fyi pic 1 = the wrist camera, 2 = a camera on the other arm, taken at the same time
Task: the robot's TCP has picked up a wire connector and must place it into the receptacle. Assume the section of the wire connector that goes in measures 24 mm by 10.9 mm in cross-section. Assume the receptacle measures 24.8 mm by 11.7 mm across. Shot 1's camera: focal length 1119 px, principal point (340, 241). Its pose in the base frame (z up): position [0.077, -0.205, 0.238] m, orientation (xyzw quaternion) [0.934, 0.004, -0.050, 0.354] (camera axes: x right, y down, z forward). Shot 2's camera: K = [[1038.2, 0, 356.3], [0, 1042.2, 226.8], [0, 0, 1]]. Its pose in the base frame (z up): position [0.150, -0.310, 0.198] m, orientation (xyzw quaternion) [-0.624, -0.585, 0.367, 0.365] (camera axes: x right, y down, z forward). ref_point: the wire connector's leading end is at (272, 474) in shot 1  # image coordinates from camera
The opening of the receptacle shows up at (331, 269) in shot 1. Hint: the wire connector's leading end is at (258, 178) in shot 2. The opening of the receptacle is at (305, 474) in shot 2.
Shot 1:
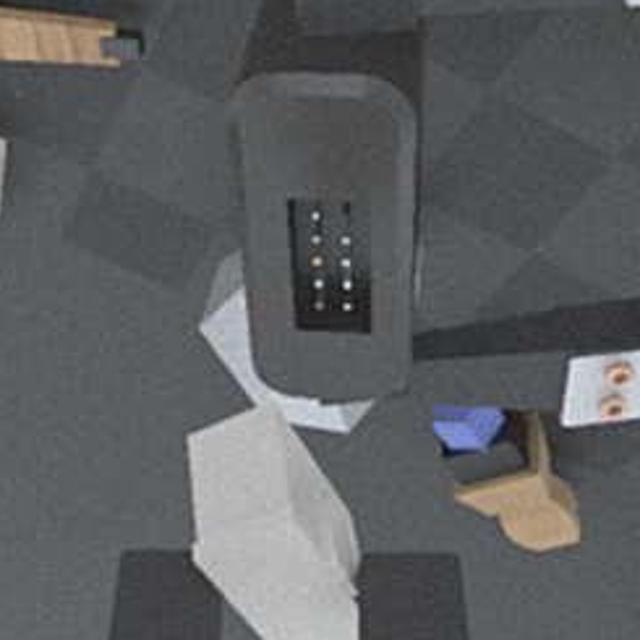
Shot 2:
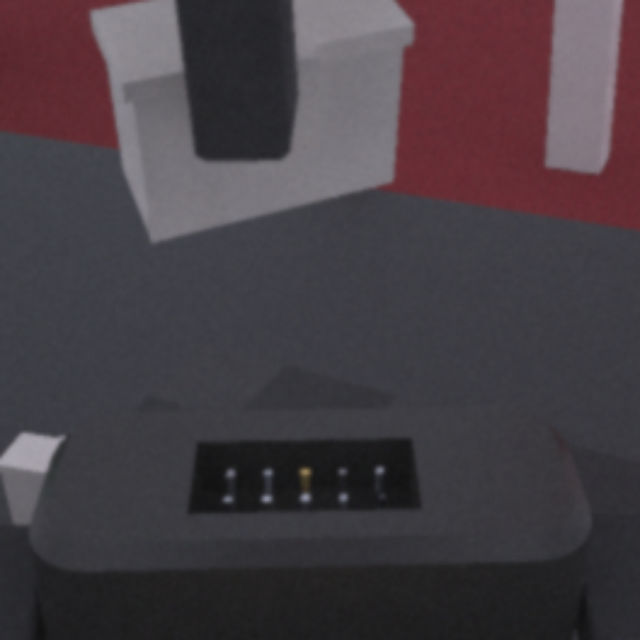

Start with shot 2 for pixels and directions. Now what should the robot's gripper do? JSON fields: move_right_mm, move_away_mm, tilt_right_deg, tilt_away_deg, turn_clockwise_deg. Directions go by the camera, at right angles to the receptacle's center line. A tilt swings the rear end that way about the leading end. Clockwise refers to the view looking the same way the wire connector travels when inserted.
{"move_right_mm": 4.2, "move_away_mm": -4.0, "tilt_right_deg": 0, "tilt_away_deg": 15, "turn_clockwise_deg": 21}
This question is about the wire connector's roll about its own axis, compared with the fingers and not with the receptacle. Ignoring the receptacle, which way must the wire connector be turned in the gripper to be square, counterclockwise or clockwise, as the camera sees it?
It must be turned clockwise in the gripper.
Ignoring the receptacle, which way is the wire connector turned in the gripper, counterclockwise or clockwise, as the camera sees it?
It's turned counterclockwise in the gripper.
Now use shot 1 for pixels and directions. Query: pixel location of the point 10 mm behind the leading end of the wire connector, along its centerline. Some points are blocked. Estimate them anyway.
(283, 541)
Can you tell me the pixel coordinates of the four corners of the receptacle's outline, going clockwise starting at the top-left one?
(286, 198), (371, 201), (372, 334), (294, 330)
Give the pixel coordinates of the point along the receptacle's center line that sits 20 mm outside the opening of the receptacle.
(315, 369)
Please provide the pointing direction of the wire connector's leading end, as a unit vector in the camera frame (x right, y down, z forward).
[-0.17, -0.61, 0.78]
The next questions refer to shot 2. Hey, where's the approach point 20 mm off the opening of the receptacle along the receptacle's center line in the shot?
(303, 320)
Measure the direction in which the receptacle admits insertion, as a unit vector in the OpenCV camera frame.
[-0.01, 0.88, 0.47]
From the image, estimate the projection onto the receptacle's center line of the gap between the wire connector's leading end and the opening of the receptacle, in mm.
34
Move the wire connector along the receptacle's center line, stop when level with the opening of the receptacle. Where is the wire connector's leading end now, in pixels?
(267, 451)
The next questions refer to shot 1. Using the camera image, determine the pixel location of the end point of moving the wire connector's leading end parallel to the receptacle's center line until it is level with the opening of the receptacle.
(305, 290)
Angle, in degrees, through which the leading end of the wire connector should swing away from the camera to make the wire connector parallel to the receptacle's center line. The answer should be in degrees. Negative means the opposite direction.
-3
